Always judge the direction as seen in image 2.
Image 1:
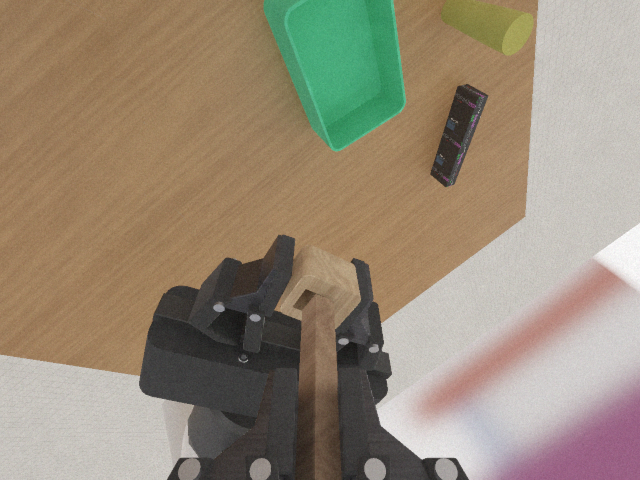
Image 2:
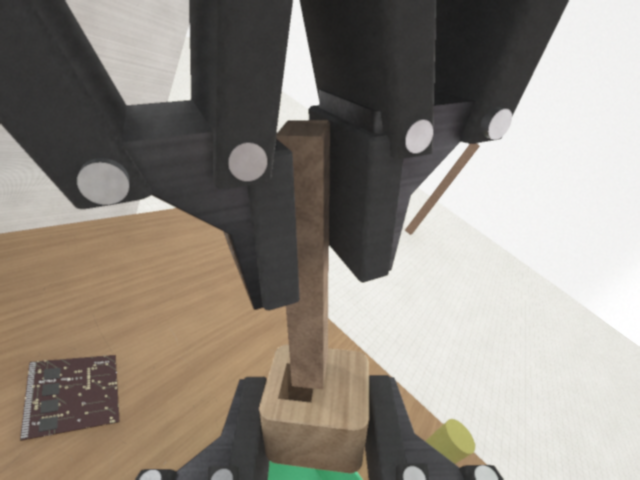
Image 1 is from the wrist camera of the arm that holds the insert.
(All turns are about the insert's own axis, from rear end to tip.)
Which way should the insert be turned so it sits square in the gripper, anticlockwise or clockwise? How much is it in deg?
31° anticlockwise
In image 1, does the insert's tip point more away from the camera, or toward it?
away
